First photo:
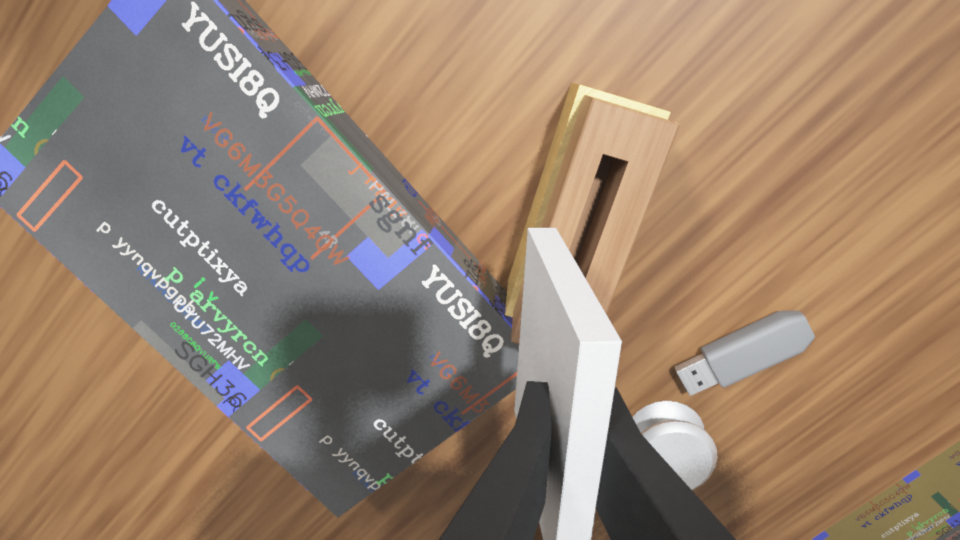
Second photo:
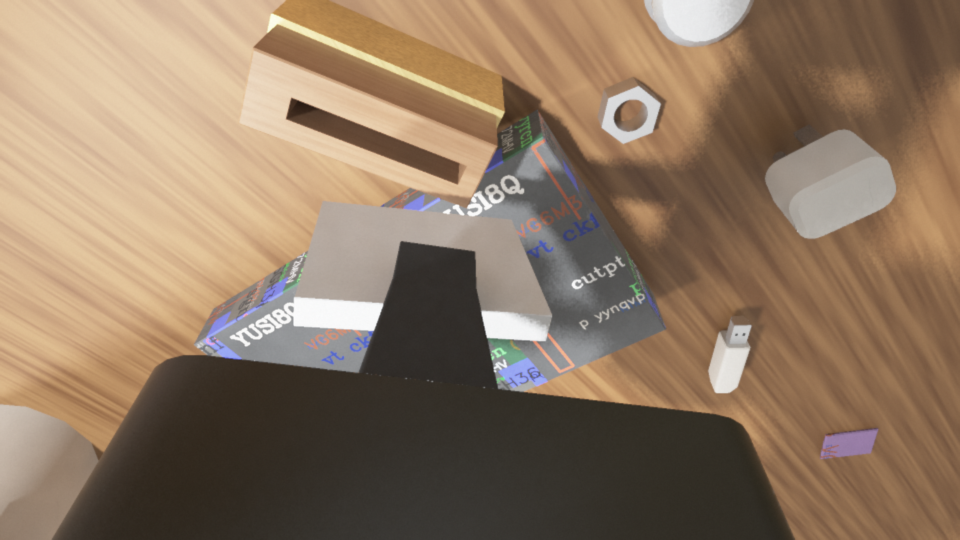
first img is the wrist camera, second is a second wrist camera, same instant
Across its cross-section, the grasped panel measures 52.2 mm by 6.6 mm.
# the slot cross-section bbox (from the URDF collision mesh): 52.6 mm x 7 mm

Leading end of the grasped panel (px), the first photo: [533, 325]
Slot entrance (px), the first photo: [582, 251]
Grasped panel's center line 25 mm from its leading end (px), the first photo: [553, 383]
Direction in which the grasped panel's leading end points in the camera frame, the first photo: [-0.09, -0.41, 0.91]
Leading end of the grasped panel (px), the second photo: [418, 221]
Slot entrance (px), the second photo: [378, 143]
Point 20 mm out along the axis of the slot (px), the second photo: [368, 175]
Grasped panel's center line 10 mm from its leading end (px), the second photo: [419, 236]
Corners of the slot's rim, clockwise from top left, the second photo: [291, 97], [466, 165], [458, 185], [285, 119]
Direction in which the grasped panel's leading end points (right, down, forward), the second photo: [-0.12, -0.47, 0.87]
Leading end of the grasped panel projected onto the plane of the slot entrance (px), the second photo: [423, 188]
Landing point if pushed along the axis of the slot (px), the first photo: [532, 298]
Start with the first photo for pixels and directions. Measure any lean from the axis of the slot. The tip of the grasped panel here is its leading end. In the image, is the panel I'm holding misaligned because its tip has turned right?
No
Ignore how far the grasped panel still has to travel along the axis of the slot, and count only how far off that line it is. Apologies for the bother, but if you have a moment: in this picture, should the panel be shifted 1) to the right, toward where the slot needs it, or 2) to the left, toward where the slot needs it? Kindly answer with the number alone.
1
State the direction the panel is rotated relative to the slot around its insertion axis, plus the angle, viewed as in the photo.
counterclockwise, 14°
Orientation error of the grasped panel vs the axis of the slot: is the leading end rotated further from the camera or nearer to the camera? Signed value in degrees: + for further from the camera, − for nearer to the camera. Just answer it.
-8
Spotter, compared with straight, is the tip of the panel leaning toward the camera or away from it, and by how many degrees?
Toward the camera, 8°
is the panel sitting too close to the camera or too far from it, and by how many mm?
too far from the camera, 11.6 mm
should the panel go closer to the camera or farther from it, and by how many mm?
closer to the camera, 11.6 mm
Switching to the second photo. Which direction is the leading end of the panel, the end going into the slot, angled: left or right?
left
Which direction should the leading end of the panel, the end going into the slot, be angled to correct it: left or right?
right
